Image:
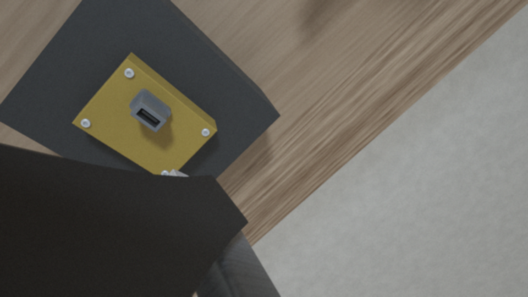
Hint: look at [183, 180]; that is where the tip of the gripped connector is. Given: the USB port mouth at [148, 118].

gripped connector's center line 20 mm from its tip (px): [206, 227]
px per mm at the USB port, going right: 1.9
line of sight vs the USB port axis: 22.9°
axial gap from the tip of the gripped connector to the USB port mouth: 86.3 mm
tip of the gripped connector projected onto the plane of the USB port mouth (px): [181, 92]
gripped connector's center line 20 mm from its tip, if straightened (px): [184, 224]

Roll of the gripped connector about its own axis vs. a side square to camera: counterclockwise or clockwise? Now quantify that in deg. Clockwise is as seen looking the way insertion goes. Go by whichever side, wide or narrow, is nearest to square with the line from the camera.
30.5° counterclockwise

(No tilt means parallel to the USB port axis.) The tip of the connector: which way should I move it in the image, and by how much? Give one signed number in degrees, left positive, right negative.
-17.1°

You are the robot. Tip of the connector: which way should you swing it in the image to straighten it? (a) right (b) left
a

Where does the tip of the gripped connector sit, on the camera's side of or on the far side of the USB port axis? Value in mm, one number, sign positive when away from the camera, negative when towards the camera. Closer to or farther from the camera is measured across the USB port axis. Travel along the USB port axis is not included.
-17.1

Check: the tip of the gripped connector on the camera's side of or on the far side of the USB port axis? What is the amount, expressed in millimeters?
17.1 mm to the camera's side

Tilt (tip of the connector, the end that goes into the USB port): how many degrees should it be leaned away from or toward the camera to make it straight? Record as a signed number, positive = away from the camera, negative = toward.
4.6°

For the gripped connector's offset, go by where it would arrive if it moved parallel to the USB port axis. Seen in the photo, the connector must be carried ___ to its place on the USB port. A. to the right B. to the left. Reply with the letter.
B
